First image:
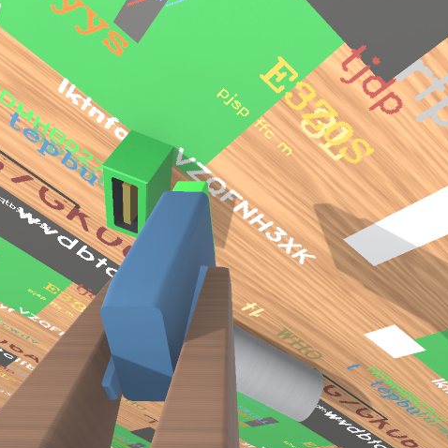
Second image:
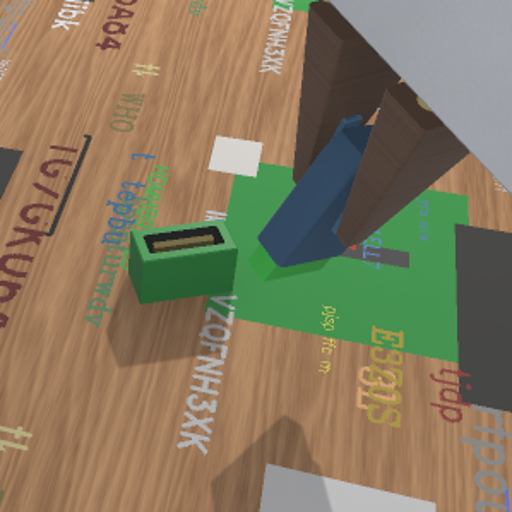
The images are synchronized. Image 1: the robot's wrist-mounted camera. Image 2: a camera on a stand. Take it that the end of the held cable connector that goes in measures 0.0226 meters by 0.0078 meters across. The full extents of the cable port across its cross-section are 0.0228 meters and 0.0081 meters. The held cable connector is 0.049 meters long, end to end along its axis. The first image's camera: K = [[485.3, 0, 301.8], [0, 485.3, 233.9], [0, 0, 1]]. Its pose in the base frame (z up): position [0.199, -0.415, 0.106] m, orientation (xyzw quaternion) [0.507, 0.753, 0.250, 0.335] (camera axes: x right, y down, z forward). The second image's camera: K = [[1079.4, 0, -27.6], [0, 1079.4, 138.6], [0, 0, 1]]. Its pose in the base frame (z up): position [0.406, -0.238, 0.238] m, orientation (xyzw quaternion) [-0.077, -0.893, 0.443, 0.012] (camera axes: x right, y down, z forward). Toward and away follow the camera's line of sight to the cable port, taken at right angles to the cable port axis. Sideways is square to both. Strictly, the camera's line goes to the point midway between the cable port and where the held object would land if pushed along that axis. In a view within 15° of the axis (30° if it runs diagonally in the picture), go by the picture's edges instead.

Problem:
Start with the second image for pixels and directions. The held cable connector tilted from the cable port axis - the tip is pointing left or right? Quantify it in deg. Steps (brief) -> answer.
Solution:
Tip at (284, 264)
30 mm back along its center line: (343, 191)
If it were straight, that would be at (299, 180)
The difference has a component of 45.0 px right
At about 4.11 px/mm, that's 45.0 / 4.11 = 10.9 mm
Its rear end leans asin(10.9 / 30) = 21° that way, so its tip points left
Answer: left, 21 deg
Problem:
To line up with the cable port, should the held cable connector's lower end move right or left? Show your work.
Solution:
Tip at (284, 264), cable port at (183, 239)
Gap along the axis ≈ 10.1 mm
Pushed straight in, it lands at (280, 291)
Its miss has a component of 102.4 px right
Scale that way ≈ 3.6 px/mm
Offset = 102.4 / 3.6 = 28.4 mm
Answer: left
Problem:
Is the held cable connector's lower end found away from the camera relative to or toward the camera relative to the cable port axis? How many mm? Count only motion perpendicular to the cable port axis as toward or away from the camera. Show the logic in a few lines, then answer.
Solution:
The second image: tip at (284, 264), cable port at (183, 239)
The first image: tip at (197, 220), cable port at (125, 207)
Let g be the gap along the axis, d the offset away from the second image's camera, and s the offset to the right in the second image
s ≈ 28.5 mm
In the second image it looks -3.8 mm out along the axis: 0.74 g + 0.67 d - 0.04 s = -3.8
In the first image it looks 16.5 mm across the axis (right is positive): -1.0 d + 0.05 s = 16.5
Solving: g = 10.1 mm, d = -15.1 mm
Answer: toward, 15.1 mm
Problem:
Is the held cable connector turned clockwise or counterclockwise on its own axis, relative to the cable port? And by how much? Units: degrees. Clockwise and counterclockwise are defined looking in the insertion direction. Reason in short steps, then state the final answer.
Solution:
Across its tip, its midline runs from (276, 253) to (293, 276)
Matched to the cable port, that would run from (280, 253) to (289, 276)
So it's rolled about 18° counterclockwise
Answer: counterclockwise, 18 deg
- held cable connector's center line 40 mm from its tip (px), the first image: (155, 322)
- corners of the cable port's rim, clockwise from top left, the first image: (111, 176), (138, 186), (137, 234), (114, 225)
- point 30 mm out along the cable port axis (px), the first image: (70, 284)
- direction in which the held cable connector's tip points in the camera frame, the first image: [0.02, -0.52, 0.86]
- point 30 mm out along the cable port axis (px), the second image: (191, 160)
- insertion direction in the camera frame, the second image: [0.05, 0.79, 0.61]
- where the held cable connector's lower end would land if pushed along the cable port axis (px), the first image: (211, 194)
